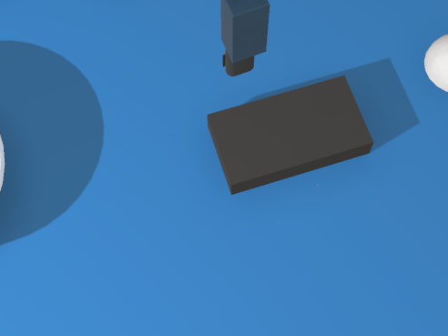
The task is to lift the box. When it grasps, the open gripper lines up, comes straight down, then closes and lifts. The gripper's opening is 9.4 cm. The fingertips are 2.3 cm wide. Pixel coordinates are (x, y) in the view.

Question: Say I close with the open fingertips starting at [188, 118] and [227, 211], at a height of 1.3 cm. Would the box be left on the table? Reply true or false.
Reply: true
